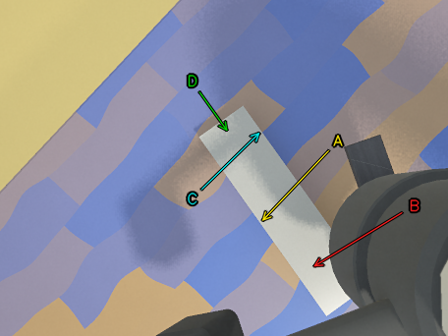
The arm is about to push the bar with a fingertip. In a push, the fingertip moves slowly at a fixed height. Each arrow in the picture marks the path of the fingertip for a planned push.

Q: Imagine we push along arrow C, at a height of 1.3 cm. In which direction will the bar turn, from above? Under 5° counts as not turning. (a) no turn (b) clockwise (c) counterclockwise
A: b
